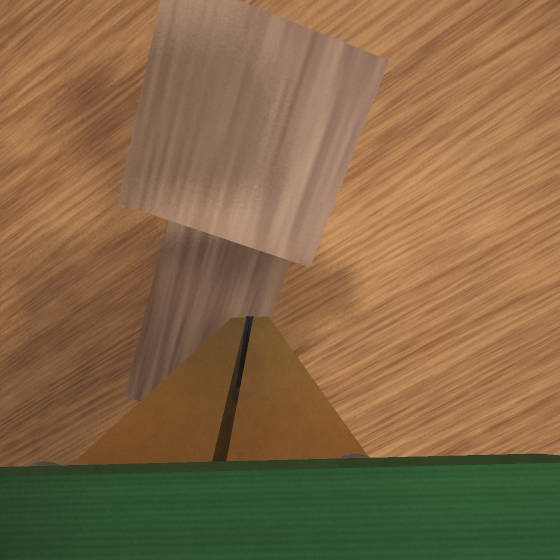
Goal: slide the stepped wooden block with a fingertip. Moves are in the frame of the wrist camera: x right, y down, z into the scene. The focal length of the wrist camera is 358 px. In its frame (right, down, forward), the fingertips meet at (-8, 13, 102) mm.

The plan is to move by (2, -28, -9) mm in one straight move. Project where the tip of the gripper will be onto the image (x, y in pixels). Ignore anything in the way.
(257, 220)

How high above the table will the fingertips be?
52 mm

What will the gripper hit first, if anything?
The stepped wooden block
